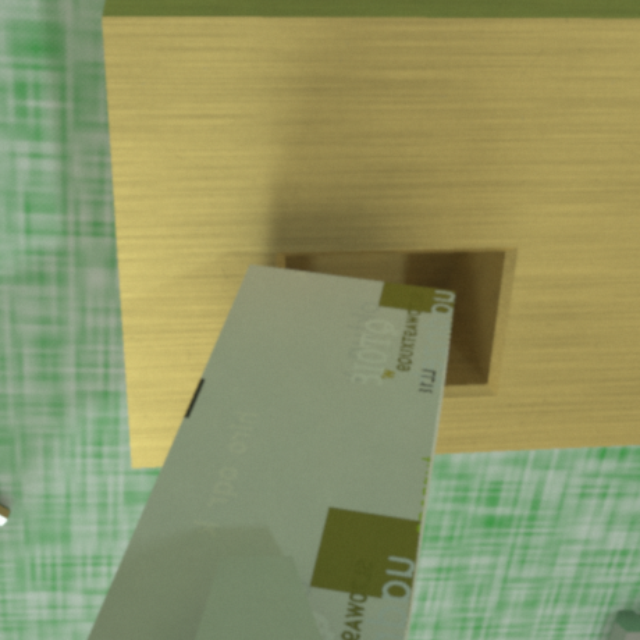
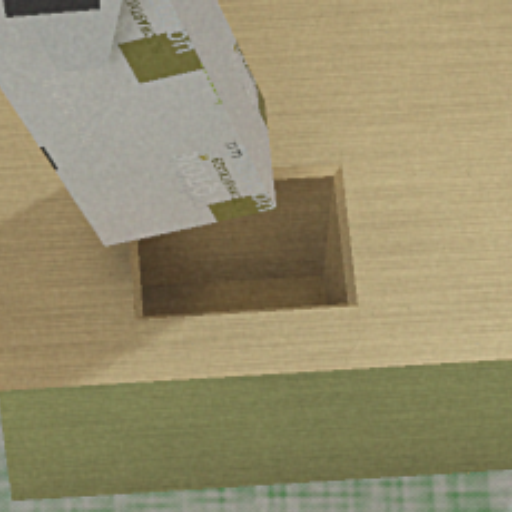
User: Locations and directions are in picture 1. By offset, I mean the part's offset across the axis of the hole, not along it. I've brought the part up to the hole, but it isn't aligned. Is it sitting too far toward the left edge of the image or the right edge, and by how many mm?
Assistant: The left edge, 7.4 mm
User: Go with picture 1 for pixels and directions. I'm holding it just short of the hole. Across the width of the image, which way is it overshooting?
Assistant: To the left.
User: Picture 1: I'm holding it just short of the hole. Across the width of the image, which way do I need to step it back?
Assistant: To the right.
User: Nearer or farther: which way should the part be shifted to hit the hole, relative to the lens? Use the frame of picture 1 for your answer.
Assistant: Farther
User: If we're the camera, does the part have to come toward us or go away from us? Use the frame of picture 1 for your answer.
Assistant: away from us
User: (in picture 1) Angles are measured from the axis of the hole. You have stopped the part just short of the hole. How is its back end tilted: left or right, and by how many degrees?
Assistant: Left, 17°
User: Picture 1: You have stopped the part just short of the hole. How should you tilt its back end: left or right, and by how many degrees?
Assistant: Right, 17°
